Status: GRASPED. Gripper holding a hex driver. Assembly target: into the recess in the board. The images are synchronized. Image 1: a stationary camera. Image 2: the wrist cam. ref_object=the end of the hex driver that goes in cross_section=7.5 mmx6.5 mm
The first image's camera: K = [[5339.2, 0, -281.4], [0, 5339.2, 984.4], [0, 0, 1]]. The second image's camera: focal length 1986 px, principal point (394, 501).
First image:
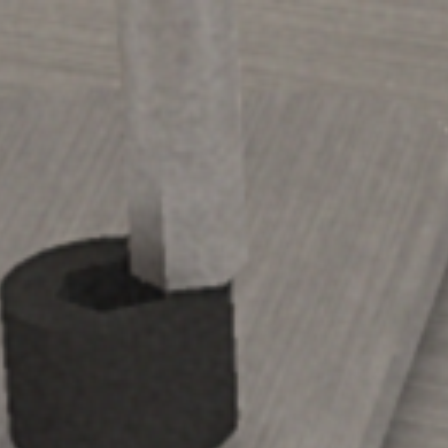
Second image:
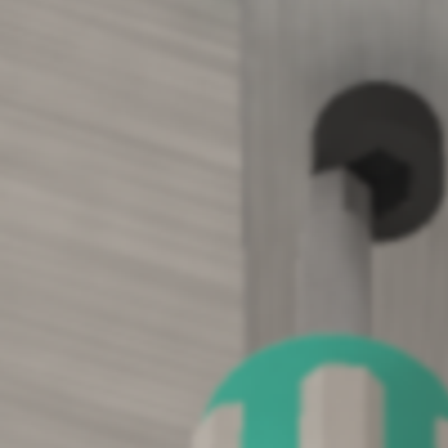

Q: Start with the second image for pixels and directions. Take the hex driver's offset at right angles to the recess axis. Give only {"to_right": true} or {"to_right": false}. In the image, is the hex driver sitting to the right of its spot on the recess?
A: {"to_right": false}
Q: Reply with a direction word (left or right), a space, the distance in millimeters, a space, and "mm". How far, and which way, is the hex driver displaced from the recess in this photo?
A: left 4.6 mm
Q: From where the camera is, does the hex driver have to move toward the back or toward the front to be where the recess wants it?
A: front
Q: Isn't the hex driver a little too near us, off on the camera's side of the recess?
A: No
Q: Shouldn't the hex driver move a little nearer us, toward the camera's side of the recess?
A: Yes
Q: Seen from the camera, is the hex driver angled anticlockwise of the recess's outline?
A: No
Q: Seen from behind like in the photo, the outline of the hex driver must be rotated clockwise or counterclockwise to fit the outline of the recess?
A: counterclockwise
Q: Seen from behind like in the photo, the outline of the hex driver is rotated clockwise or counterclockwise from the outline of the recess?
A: clockwise
